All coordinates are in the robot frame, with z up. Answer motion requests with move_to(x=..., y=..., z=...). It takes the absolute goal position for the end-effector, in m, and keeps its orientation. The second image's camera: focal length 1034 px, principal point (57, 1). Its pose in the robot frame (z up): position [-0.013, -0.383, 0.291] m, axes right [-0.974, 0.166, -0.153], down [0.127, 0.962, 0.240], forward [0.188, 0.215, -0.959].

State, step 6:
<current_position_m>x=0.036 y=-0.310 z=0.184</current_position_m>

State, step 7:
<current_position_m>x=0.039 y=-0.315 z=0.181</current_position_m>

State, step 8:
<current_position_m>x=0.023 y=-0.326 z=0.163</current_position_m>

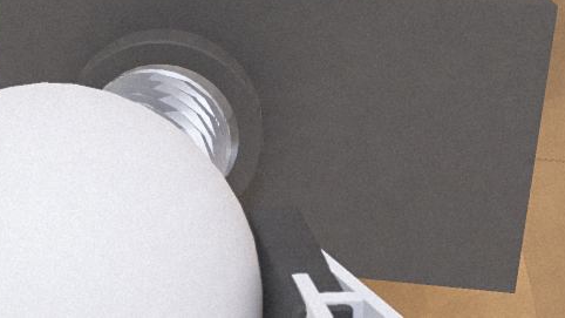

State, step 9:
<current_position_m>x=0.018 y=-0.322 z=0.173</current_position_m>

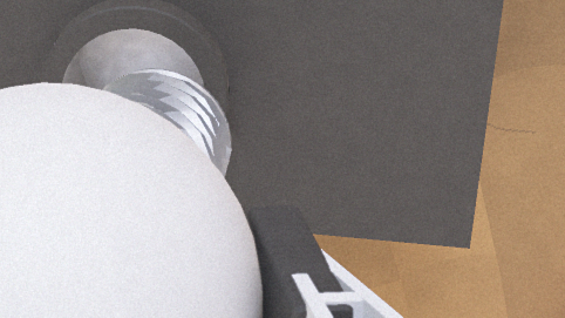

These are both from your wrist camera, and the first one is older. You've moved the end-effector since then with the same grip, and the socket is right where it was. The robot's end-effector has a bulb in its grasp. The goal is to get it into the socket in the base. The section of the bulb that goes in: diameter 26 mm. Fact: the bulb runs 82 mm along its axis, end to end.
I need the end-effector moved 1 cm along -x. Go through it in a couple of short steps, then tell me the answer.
Now at x=0.018 y=-0.322 z=0.173
Move by x=-0.010 y=0.000 z=0.000
x: 0.018 - 0.010 = 0.008
y: -0.322 + 0.000 = -0.322
z: 0.173 + 0.000 = 0.173
Final answer: move_to(x=0.008, y=-0.322, z=0.173)
